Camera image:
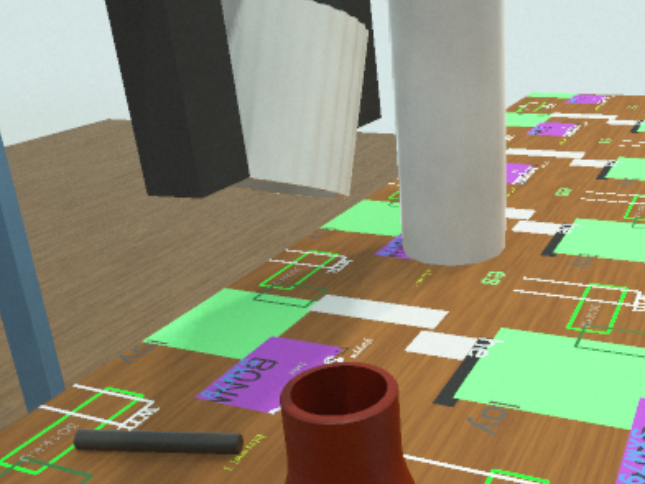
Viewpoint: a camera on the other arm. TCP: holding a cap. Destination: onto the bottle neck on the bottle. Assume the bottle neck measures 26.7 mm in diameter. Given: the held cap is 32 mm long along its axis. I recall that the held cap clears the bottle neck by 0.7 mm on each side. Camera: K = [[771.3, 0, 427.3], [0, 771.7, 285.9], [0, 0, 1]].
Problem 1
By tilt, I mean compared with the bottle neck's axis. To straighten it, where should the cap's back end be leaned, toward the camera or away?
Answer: It should be leaned toward the camera.

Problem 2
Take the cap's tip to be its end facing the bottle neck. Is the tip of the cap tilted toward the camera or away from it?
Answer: toward

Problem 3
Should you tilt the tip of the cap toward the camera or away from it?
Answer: away

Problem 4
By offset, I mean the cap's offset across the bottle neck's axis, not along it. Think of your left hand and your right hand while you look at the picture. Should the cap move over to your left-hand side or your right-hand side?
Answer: It should move over to the right-hand side.

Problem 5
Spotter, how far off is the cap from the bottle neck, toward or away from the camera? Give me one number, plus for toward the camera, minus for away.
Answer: +3.9 mm

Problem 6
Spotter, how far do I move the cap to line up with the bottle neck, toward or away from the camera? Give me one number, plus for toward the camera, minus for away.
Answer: -3.9 mm

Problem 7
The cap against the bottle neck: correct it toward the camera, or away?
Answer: away

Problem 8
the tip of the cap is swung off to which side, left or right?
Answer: left

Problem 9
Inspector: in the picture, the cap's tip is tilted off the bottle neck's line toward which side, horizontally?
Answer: Left
